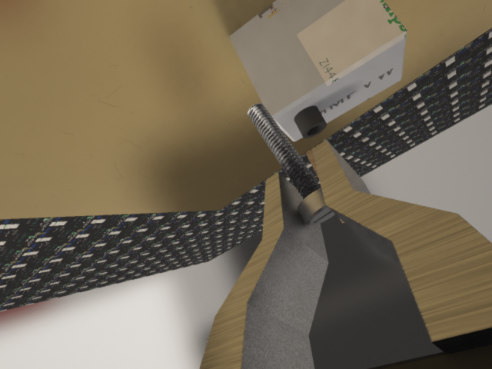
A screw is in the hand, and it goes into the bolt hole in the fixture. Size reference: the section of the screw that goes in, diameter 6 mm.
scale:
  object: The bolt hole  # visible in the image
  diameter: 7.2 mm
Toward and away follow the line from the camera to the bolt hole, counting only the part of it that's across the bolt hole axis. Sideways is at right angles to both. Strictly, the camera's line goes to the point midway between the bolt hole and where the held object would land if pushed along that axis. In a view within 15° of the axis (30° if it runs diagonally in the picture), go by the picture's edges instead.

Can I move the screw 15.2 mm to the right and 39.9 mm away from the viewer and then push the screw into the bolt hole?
No. Swing the screw's rear end 7 degrees to the left and 7 degrees away from the viewer, pivoting on its tip. Then make that move, and push it straight in.
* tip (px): x=255, y=109
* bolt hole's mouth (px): x=314, y=130
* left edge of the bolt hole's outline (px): x=307, y=134
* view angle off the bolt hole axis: 68 degrees
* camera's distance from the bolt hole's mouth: 13.2 cm

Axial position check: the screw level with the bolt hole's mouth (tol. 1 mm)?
yes
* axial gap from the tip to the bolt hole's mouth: 0.6 mm
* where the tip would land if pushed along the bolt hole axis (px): x=254, y=108
